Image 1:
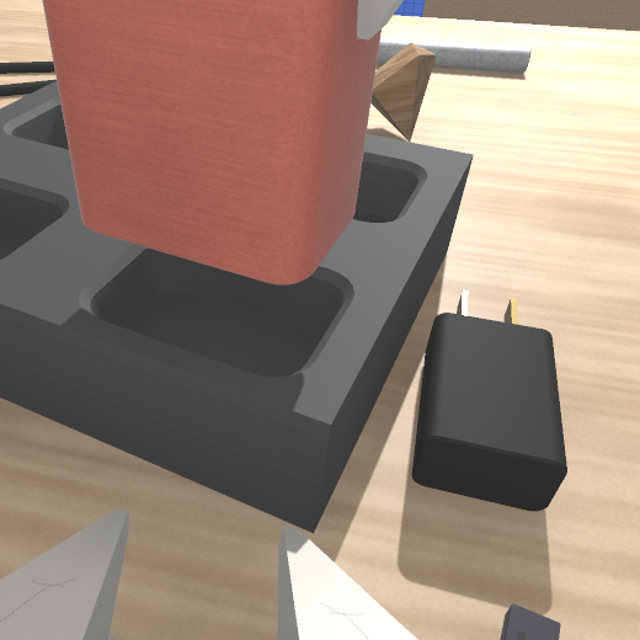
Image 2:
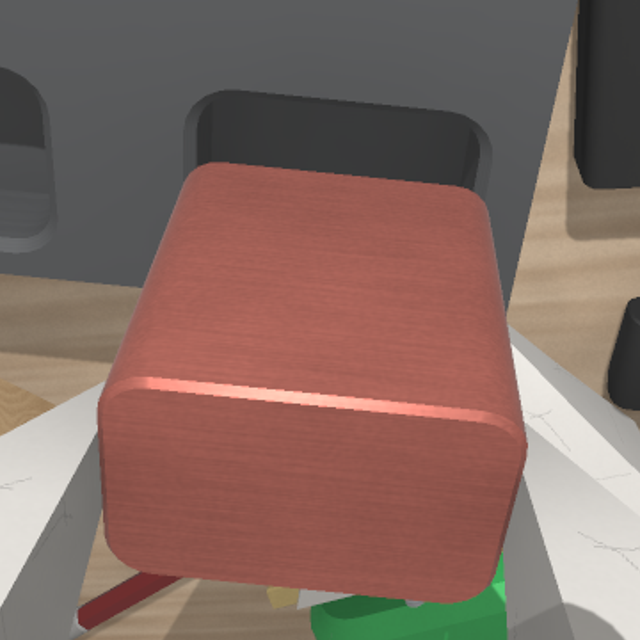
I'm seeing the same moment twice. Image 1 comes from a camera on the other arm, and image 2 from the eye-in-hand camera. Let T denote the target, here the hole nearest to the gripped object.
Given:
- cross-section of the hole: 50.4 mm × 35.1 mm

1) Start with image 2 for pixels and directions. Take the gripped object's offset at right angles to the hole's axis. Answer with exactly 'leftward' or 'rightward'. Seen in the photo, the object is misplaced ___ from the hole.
rightward
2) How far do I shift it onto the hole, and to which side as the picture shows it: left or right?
1 mm to the left
